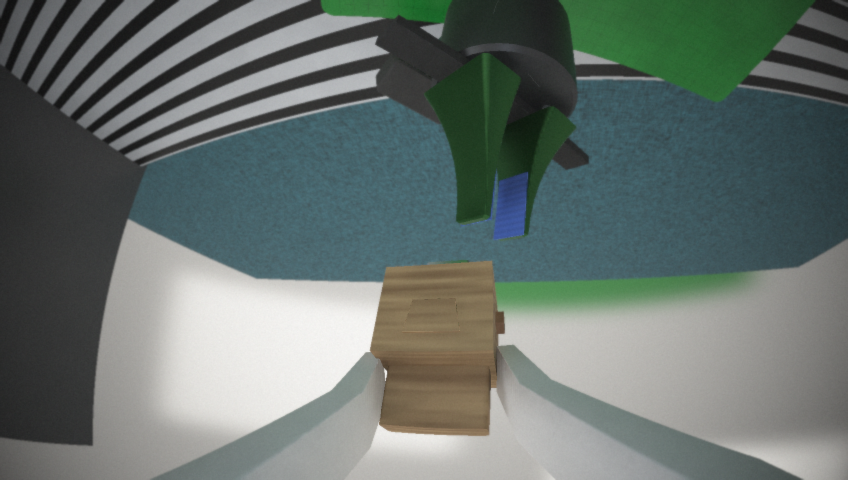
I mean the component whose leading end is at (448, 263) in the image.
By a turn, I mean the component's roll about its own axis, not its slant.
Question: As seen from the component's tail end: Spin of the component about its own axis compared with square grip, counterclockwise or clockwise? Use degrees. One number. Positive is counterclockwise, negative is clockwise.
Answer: +10
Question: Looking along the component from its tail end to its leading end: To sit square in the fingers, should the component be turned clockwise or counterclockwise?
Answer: Clockwise
